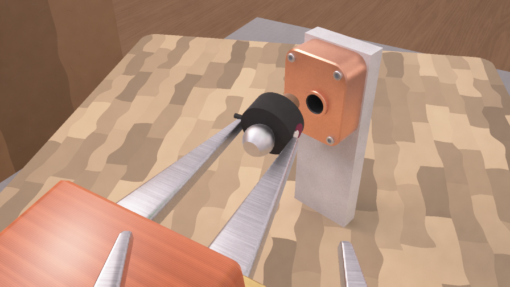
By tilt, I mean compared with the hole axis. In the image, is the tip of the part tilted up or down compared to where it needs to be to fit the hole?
up
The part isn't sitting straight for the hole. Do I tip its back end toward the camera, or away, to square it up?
Away
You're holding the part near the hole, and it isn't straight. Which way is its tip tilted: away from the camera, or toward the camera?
away
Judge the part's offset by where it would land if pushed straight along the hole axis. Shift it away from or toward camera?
Away
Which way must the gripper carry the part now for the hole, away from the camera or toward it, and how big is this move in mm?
Away from the camera, 8.8 mm.
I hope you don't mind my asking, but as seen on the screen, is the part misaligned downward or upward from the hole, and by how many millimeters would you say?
Upward, 8.0 mm
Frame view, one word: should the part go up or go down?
down
